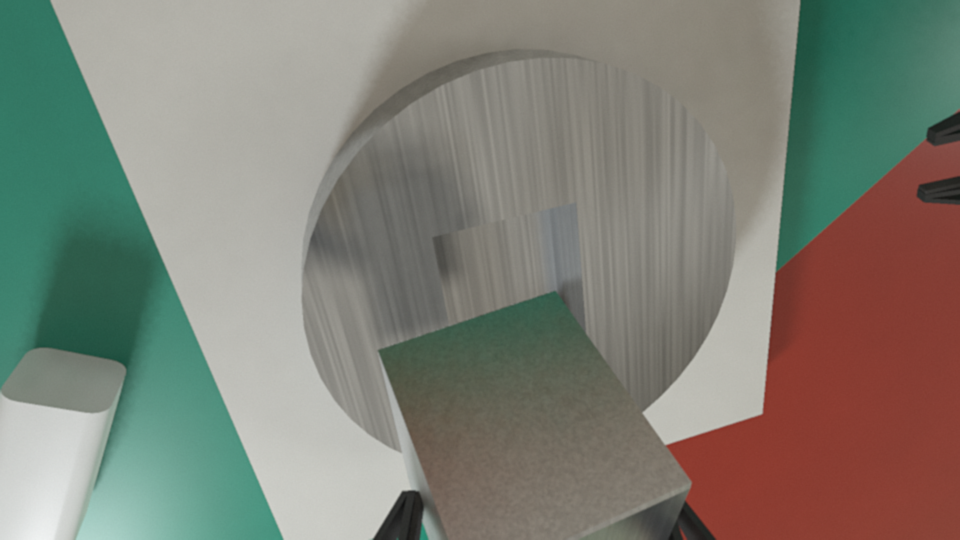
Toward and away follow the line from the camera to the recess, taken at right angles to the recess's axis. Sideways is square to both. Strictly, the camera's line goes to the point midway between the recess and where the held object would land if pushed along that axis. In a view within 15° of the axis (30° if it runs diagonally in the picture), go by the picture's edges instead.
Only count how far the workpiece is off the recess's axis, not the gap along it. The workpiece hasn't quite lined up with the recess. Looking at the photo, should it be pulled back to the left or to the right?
It should be pulled back to the right.
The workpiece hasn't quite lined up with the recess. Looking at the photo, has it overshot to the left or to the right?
It has overshot to the left.
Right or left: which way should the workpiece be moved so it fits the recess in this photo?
right
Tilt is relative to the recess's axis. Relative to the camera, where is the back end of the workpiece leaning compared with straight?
Away from the camera
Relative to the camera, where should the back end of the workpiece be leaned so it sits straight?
Toward the camera
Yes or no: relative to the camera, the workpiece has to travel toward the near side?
No
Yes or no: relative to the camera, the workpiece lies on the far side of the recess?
No
